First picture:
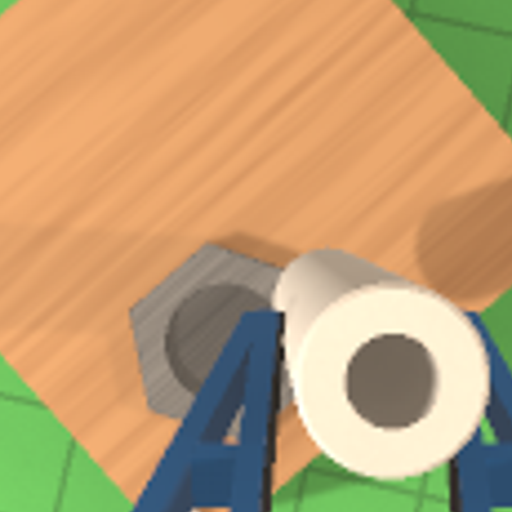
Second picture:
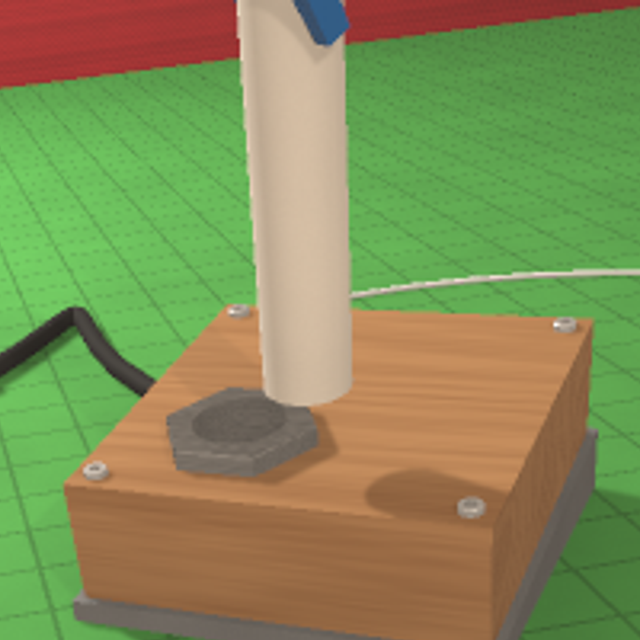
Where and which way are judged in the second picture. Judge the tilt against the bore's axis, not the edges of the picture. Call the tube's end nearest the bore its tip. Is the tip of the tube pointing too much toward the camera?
No
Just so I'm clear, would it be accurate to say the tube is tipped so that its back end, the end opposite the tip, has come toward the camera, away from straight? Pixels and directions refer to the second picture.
Yes
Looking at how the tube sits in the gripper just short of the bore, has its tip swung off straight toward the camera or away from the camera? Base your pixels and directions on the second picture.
Its tip has swung 2° away from the camera.
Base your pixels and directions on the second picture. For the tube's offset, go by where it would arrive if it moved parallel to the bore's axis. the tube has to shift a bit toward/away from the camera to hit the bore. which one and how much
away, 12.4 mm
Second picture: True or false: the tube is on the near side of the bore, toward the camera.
True
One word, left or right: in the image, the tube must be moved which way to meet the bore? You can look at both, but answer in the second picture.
left
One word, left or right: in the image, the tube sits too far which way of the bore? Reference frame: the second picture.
right
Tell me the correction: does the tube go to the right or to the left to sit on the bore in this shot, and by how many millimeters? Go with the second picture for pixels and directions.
To the left, 14.9 millimeters
